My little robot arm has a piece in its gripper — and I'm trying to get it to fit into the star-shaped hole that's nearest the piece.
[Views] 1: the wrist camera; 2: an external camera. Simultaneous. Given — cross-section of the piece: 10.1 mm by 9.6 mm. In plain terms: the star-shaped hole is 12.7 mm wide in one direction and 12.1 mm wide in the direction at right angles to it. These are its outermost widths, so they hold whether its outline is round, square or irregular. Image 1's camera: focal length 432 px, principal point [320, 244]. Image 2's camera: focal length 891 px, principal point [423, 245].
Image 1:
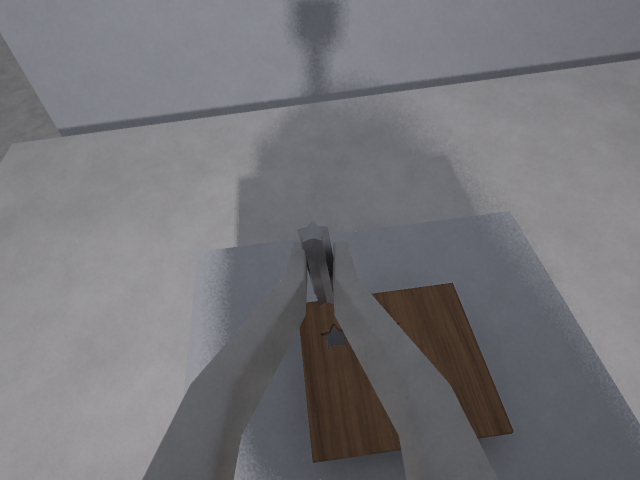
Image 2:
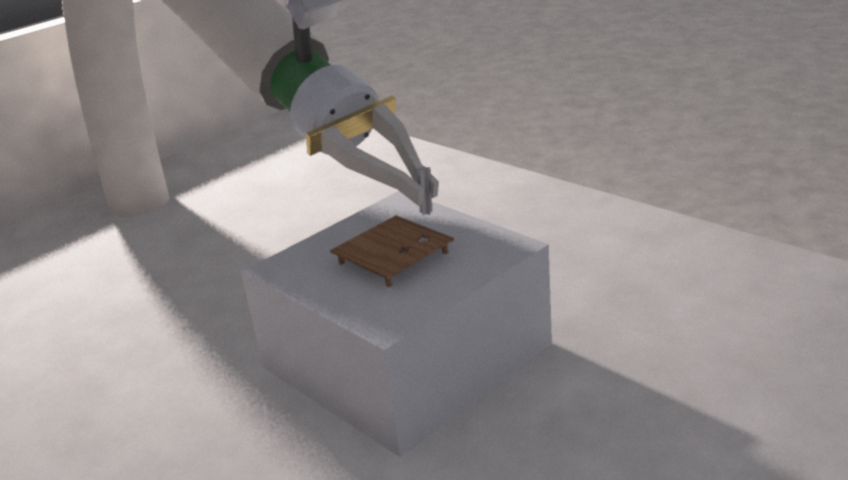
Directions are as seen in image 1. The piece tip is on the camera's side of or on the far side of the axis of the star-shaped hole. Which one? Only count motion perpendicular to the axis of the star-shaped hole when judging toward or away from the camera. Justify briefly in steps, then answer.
Image 1: tip at [326, 295], star-shaped hole at [335, 336]
Image 2: tip at [426, 212], star-shaped hole at [423, 238]
Let g be the gap along the axis, d the offset away from image 1's camera, and s the offset to the right in image 1
s ≈ -2.1 mm
In image 1 it looks 15.5 mm out along the axis: 0.5 g + 0.86 d + 0.01 s = 15.5
In image 2 it looks 19.2 mm out along the axis: 0.88 g - 0.38 d - 0.3 s = 19.2
Solving: g = 23.1 mm, d = 4.6 mm
So: far side
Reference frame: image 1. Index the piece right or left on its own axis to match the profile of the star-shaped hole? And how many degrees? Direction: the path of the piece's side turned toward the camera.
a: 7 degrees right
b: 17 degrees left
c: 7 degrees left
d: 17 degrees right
a
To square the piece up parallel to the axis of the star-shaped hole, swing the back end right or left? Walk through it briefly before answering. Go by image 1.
Tip at [326, 295]
30 mm back along its center line: [315, 245]
If it were straight, that would be at [322, 244]
The difference has a component of 6.8 px left
At about 2.97 px/mm, that's 6.8 / 2.97 = 2.3 mm
Its back end leans asin(2.3 / 30) = 4° that way, so its tip points right
So: right
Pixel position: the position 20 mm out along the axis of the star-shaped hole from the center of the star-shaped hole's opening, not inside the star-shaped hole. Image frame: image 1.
[333, 309]
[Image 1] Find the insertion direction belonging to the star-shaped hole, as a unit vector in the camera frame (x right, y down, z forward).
[0.07, 0.67, 0.74]
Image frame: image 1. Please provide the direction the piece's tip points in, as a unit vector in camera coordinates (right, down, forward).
[0.14, 0.66, 0.74]
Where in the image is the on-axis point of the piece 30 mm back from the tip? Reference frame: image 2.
[424, 176]
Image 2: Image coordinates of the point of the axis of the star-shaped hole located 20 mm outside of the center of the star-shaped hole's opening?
[420, 215]
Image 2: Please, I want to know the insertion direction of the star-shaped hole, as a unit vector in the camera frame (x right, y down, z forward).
[0.10, 0.87, 0.49]
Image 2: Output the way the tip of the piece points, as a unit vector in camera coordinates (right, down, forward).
[0.04, 0.90, 0.44]
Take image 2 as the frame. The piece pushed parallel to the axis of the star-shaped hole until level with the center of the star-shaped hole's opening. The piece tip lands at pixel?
[429, 239]
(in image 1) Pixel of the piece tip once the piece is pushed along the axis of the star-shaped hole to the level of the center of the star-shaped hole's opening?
[329, 327]
